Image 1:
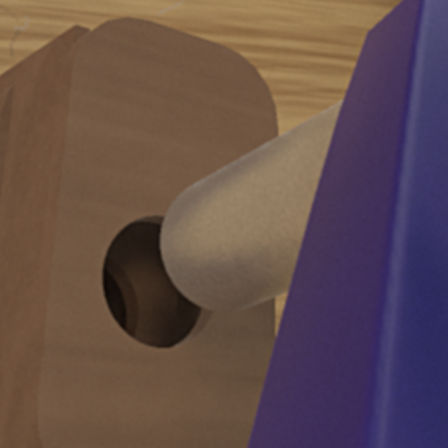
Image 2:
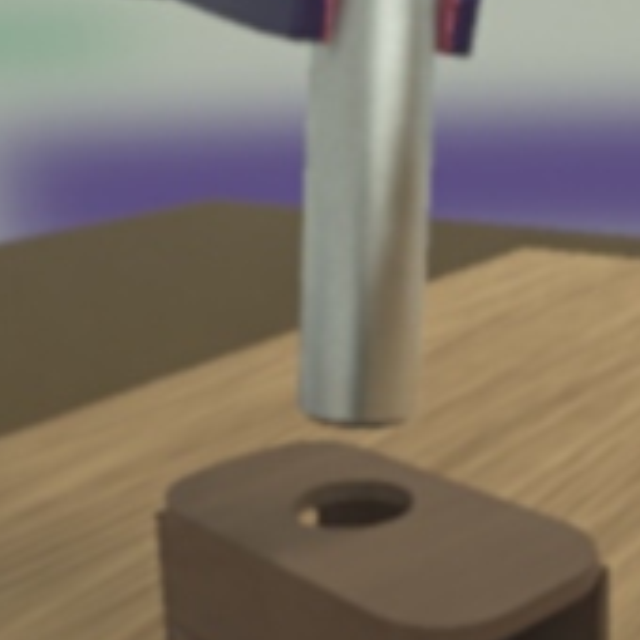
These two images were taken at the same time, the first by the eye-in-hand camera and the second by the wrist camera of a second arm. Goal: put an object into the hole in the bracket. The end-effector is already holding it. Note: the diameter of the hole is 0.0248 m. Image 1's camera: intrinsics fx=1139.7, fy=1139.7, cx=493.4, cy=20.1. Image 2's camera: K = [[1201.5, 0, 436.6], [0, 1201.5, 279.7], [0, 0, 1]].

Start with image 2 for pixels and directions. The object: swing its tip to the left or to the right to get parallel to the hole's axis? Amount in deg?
right, 5 degrees
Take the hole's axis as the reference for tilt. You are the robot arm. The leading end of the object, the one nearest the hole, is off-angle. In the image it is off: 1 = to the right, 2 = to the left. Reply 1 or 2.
2
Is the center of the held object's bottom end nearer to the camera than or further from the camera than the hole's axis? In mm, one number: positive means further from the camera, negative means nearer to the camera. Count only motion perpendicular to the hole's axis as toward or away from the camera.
-1.1
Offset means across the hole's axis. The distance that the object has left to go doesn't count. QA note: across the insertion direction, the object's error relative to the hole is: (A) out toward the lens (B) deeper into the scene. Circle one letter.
A
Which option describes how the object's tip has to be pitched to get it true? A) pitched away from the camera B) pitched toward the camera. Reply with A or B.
A
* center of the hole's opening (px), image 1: (162, 280)
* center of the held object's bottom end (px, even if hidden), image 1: (218, 246)
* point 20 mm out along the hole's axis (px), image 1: (226, 255)
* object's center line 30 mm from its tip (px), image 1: (307, 204)
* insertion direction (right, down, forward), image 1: [-0.74, 0.35, 0.58]
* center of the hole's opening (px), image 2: (353, 503)
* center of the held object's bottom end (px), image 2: (357, 417)
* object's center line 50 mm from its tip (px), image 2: (368, 161)
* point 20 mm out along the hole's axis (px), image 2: (348, 408)
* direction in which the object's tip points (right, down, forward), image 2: [-0.05, 0.99, 0.10]
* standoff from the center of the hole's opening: 18.3 mm
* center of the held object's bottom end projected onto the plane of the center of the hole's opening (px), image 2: (361, 505)
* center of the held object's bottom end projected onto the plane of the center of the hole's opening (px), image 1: (159, 269)
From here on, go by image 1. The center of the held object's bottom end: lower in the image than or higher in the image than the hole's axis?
higher
